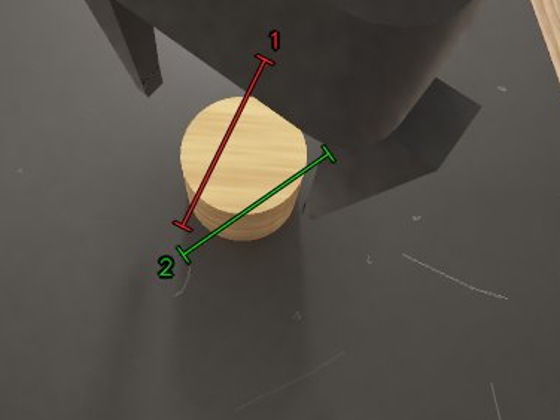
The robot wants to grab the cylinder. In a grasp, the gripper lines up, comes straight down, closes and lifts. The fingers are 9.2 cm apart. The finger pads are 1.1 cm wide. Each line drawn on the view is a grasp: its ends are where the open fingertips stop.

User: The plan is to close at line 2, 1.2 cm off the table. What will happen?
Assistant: It's held firmly, and lifts cleanly.
